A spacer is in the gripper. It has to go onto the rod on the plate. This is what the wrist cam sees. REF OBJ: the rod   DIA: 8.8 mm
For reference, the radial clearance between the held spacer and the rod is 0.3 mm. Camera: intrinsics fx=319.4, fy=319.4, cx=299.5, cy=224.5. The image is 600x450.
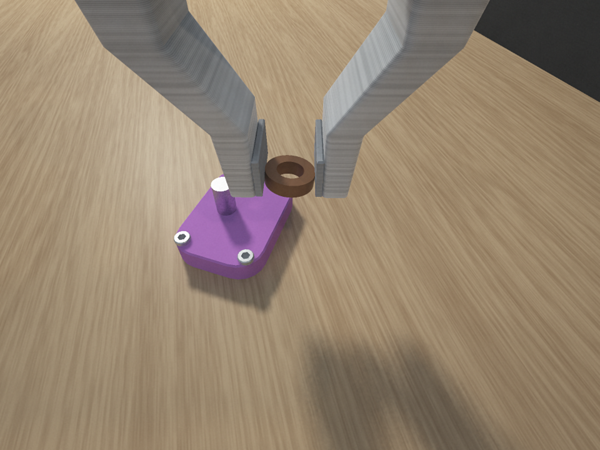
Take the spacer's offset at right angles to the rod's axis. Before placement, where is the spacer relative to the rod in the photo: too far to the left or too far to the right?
It's too far to the right.
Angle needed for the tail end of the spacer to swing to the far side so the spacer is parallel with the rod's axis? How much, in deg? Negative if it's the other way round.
-1.9
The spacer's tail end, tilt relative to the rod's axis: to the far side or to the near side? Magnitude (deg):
far side, 1.9°
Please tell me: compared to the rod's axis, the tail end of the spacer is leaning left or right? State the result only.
right
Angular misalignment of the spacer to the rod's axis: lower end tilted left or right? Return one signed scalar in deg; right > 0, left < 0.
-5.2
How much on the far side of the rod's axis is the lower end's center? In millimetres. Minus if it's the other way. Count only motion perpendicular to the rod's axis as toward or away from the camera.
-20.4
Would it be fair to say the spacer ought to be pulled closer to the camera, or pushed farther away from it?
pushed
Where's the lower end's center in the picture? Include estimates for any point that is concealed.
[289, 181]
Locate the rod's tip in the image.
[221, 184]
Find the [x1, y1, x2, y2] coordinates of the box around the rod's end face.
[211, 177, 232, 191]
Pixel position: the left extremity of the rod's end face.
[211, 184]
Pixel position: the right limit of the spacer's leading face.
[312, 181]
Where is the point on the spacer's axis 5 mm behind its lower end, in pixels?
[290, 170]
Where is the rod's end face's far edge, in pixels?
[221, 177]
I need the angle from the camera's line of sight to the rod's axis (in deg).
49.4°
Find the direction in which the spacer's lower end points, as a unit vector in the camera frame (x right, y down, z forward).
[-0.11, 0.69, 0.72]
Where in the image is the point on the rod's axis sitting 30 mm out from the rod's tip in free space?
[208, 118]
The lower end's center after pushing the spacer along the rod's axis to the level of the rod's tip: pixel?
[289, 212]
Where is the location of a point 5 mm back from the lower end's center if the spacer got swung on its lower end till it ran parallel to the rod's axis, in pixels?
[289, 170]
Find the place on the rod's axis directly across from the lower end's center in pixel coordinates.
[215, 152]
